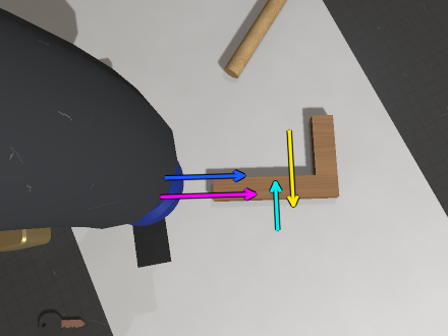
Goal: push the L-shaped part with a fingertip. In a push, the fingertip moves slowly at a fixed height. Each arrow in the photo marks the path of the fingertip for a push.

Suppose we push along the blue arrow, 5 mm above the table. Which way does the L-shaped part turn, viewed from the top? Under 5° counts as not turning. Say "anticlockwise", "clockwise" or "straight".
straight
